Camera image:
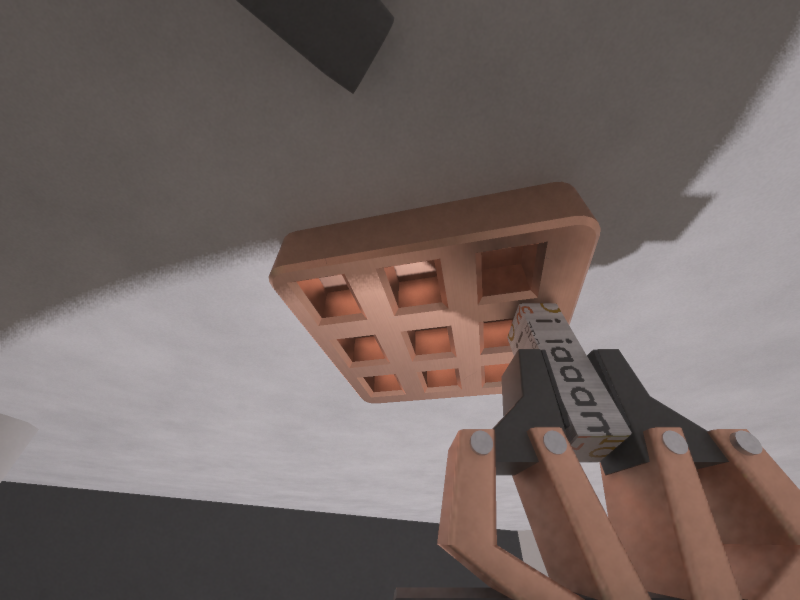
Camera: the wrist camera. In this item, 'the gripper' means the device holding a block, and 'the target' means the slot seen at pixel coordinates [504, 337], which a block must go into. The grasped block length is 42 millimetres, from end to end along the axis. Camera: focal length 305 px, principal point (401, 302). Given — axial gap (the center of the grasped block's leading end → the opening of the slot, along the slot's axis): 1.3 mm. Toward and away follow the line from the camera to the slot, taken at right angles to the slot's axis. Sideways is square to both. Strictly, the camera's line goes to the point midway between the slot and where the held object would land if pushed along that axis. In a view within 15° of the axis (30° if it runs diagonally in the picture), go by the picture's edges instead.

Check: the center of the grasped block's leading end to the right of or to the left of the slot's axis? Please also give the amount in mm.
Right, 10 mm

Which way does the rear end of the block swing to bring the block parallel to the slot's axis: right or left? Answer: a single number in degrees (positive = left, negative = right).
5

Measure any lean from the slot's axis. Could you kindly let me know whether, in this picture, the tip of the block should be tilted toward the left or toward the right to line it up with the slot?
The tip should be tilted toward the right.

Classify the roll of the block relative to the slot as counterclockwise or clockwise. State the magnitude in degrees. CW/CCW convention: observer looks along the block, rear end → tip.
Clockwise, 13°

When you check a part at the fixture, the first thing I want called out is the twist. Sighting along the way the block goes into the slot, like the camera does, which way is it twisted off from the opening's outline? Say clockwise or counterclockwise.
clockwise

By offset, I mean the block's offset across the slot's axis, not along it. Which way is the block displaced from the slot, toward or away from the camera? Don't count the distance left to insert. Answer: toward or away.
toward

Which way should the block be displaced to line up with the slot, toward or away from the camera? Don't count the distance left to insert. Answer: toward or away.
away

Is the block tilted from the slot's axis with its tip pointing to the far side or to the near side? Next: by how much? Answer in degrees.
Far side, 6°

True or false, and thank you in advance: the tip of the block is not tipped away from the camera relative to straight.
False
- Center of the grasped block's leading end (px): (530, 320)
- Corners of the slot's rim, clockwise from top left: (484, 324), (528, 319), (523, 348), (484, 352)
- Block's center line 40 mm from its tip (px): (585, 441)
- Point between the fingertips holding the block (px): (555, 364)
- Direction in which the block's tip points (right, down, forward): [-0.02, -0.68, 0.74]
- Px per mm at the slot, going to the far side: 1.5
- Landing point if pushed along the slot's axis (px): (529, 317)
